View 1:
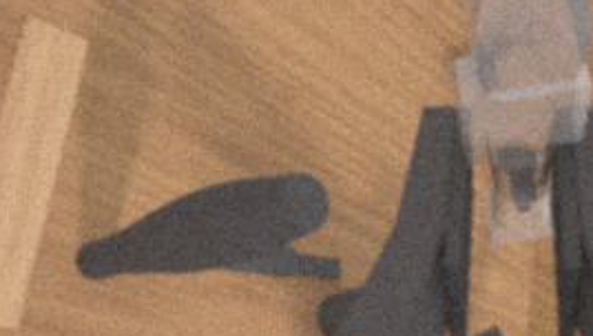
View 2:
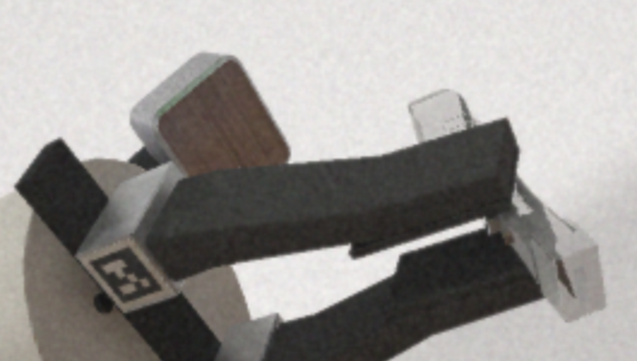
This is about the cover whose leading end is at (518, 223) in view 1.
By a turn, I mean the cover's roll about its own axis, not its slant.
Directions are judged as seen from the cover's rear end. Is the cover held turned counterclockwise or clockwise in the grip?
counterclockwise
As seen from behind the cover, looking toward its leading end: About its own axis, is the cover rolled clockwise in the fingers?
no
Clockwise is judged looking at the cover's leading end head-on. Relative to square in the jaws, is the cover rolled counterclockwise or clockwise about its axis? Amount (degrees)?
clockwise, 9.9 deg
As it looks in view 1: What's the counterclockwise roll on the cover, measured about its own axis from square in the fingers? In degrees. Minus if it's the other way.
9.9
